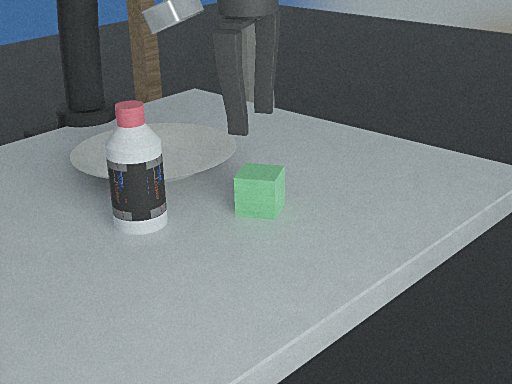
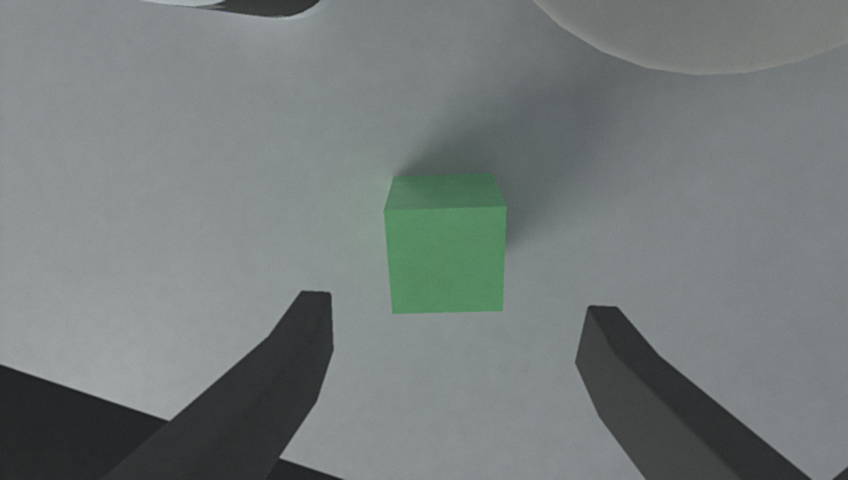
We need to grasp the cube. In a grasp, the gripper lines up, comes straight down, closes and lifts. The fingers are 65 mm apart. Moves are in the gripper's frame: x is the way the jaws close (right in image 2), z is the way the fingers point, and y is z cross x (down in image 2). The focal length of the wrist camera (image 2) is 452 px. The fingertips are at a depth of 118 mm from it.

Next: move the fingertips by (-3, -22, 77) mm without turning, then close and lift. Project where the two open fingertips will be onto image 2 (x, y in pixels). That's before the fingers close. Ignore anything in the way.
(362, 166) and (525, 174)

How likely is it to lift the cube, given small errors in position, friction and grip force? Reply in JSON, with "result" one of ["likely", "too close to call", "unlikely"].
{"result": "too close to call"}

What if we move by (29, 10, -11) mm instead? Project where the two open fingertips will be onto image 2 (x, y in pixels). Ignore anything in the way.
(442, 390) and (704, 403)

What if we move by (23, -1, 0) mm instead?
(420, 323) and (669, 335)

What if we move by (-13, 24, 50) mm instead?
(328, 298) and (497, 307)

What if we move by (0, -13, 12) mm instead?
(340, 257) and (576, 269)

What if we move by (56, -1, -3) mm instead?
(550, 337) and (803, 350)

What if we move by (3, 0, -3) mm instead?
(340, 331) and (595, 344)
